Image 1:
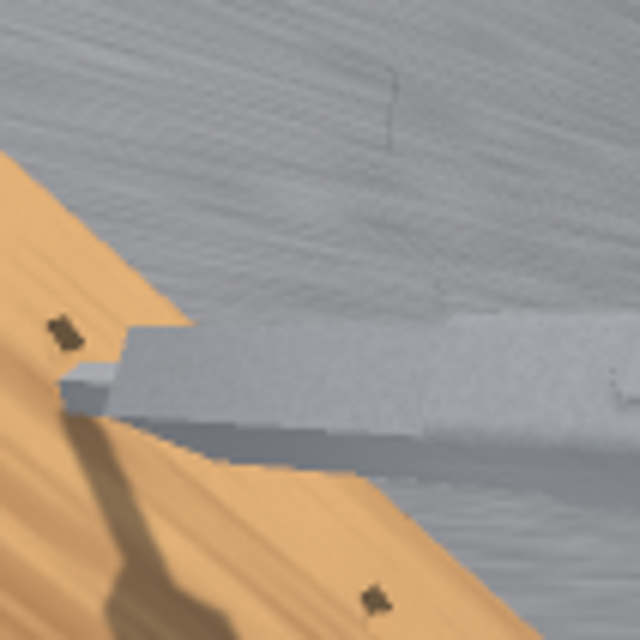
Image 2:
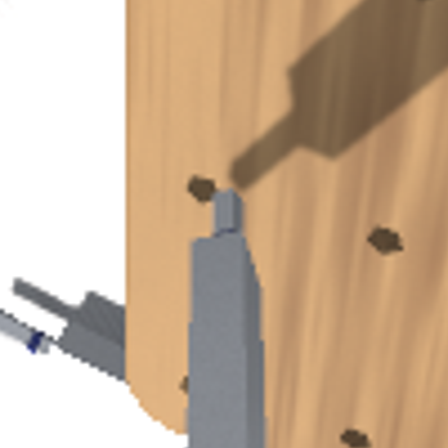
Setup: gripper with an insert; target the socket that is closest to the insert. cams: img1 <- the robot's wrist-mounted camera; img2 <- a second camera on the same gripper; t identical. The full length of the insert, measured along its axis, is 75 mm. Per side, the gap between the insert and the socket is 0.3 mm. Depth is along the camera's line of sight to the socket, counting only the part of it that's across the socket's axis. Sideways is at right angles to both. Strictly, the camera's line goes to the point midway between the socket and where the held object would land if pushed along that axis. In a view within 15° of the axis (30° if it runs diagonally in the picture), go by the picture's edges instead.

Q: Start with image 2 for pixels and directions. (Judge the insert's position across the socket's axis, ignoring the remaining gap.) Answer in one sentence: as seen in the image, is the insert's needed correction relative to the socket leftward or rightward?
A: Its needed correction is leftward.

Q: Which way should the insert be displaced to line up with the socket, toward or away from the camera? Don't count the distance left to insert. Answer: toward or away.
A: away

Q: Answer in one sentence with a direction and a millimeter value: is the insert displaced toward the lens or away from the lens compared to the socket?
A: It is displaced 3 mm toward the lens.

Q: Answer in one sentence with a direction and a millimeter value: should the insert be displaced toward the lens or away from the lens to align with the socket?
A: It should be displaced 3 mm away from the lens.

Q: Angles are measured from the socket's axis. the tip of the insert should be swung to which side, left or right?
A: right

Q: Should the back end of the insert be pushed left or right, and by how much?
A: Left, 19°
